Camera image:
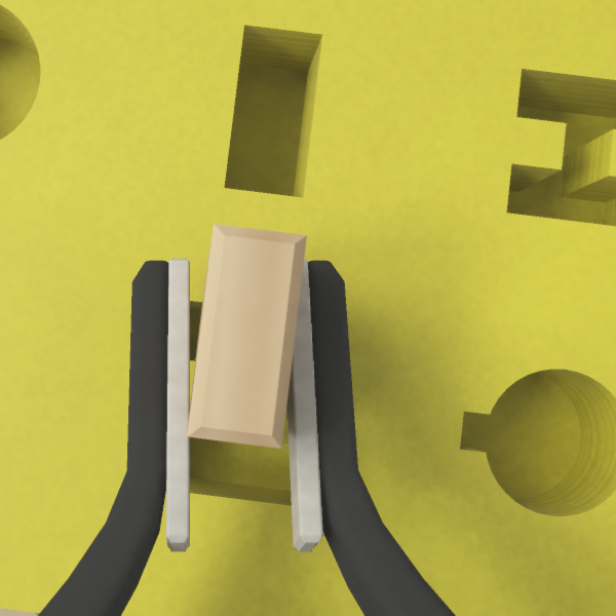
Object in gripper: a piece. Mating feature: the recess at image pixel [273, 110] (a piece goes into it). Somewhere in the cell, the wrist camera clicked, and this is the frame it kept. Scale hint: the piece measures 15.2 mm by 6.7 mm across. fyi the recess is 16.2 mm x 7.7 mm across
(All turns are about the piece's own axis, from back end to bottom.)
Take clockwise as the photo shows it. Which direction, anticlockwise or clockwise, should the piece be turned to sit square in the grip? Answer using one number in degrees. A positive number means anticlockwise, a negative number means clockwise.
7

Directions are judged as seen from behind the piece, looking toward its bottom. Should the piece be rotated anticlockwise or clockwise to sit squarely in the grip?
anticlockwise

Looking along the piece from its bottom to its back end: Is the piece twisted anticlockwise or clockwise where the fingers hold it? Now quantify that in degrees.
anticlockwise, 7 degrees
